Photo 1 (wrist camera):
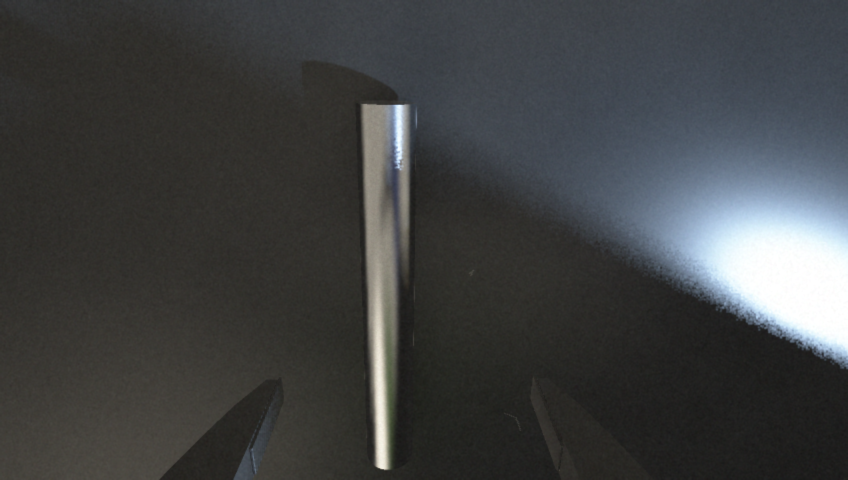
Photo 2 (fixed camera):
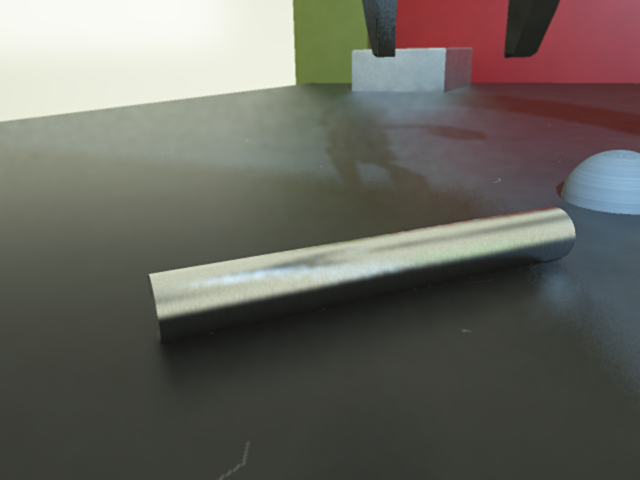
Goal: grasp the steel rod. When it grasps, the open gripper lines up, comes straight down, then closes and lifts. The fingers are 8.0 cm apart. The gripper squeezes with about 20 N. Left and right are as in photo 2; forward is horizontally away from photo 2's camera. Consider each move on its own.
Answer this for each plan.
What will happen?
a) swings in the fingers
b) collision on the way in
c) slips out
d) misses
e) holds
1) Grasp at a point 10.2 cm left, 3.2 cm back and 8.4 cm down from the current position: a
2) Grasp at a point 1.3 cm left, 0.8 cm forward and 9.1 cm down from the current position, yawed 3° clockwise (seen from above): e
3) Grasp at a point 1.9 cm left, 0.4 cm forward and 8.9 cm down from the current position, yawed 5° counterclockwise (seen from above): e
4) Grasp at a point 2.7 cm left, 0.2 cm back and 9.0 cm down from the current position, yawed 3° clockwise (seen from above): e
